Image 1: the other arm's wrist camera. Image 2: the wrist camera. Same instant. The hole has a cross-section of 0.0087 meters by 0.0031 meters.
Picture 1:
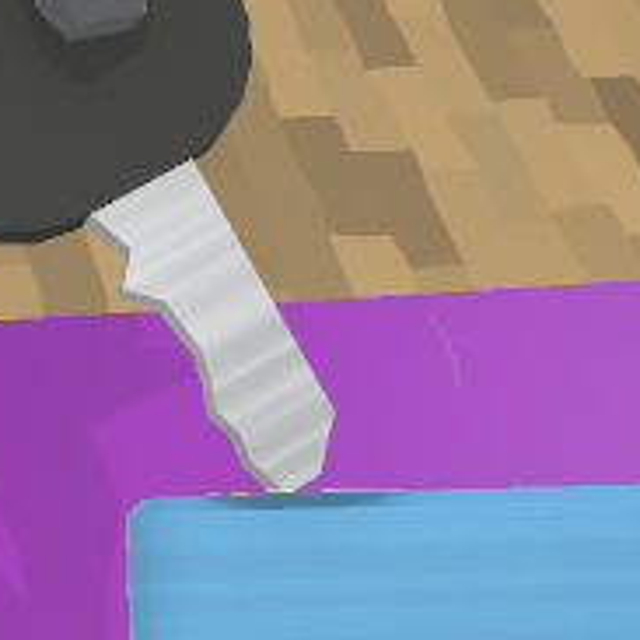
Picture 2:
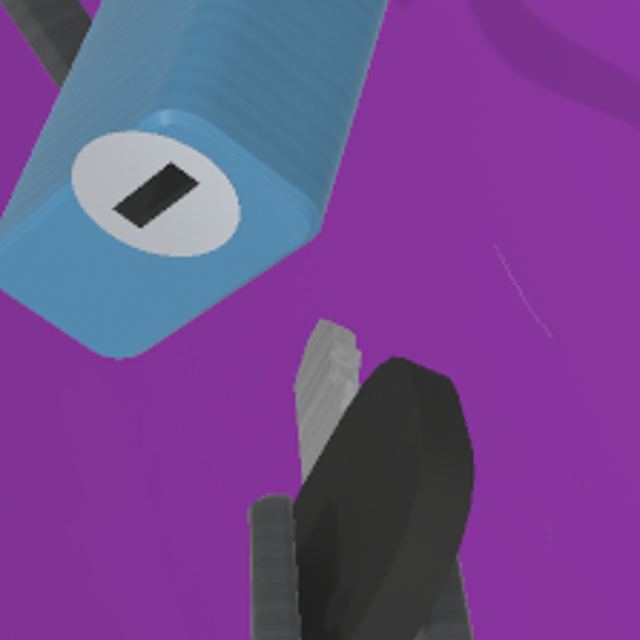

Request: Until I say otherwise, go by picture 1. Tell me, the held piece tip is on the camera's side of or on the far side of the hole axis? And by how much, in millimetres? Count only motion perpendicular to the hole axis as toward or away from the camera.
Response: far side, 19 mm
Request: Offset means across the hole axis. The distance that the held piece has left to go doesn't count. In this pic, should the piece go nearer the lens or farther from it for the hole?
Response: Nearer
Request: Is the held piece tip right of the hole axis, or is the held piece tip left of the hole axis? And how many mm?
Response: 0 mm
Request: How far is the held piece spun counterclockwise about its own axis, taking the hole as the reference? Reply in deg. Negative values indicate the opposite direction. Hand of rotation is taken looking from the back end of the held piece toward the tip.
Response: +15
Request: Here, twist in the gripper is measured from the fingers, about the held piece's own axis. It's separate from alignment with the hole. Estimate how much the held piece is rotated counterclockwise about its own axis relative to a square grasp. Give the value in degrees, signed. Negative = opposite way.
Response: -27
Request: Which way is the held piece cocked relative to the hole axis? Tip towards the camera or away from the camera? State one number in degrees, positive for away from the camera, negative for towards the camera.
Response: +5
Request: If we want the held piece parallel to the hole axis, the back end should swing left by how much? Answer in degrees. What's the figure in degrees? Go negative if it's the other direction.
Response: -28
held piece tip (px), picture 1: (299, 486)
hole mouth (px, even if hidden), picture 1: (303, 497)
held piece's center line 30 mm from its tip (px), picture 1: (56, 60)
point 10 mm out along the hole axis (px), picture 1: (297, 311)
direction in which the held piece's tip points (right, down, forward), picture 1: [0.50, 0.85, 0.15]
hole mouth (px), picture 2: (155, 196)
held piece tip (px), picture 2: (327, 335)
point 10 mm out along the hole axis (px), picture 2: (120, 286)
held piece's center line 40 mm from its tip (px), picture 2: (364, 610)
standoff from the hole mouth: 2 mm
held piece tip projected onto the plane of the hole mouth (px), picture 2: (331, 321)
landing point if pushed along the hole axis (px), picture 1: (299, 512)
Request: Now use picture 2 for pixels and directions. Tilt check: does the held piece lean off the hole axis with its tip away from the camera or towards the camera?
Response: away
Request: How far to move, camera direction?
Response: 8 mm toward the camera.
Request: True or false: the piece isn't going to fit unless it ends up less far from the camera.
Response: True
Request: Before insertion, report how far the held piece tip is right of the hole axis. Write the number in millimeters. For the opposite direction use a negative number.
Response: +17
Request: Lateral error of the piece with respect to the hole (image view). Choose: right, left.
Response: Right
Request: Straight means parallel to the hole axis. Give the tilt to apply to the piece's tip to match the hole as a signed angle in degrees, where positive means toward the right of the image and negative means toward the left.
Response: +8°
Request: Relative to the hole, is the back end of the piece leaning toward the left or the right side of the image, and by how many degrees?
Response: Toward the right side, 8 degrees
